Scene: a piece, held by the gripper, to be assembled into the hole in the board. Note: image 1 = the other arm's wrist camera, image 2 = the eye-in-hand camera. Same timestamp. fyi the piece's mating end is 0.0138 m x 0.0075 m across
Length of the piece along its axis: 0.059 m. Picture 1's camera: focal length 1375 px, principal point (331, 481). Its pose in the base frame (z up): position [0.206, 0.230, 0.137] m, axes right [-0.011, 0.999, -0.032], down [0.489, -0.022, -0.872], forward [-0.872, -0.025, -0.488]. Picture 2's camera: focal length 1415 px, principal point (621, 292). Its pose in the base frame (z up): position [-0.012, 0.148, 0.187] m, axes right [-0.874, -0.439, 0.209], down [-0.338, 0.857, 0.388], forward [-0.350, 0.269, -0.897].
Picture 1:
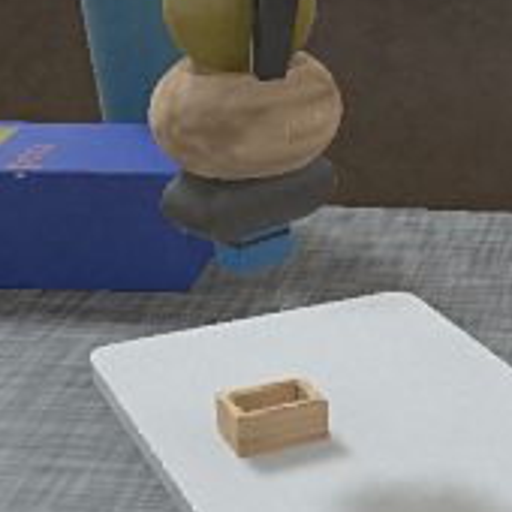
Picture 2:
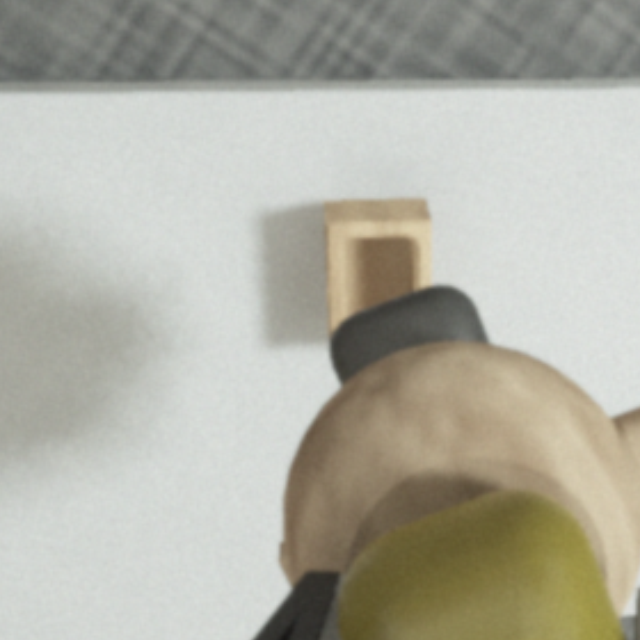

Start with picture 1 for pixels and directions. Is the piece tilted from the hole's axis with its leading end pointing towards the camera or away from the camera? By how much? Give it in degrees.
0 degrees
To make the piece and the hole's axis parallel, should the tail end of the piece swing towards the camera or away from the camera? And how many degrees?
0 degrees
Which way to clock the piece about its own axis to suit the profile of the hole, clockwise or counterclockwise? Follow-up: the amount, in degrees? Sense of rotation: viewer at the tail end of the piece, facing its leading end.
Clockwise, 20 degrees
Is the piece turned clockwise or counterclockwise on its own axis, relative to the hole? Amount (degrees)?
Counterclockwise, 20 degrees
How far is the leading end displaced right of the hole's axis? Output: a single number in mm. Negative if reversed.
-1.5
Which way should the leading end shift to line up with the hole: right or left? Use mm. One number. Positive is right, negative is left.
+1.5
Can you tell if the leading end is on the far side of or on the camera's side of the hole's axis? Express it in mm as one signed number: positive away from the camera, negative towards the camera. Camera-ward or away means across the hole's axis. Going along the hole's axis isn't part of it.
+4.8
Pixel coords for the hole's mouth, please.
(270, 395)
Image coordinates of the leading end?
(255, 262)
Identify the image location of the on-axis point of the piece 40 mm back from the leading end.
(242, 56)
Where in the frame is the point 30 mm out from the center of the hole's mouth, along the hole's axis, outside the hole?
(262, 256)
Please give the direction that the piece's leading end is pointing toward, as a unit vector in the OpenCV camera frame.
[0.03, 0.87, 0.49]
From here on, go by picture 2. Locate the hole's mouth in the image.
(380, 293)
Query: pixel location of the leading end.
(438, 385)
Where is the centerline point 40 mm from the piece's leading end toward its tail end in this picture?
(480, 587)
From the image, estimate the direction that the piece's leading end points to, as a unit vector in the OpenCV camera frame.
[-0.21, -0.39, 0.90]
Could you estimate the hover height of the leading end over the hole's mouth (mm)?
27.1 mm
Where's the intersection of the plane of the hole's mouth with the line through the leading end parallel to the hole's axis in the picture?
(418, 293)
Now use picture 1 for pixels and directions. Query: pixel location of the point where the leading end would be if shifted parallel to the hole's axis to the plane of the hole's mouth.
(263, 386)
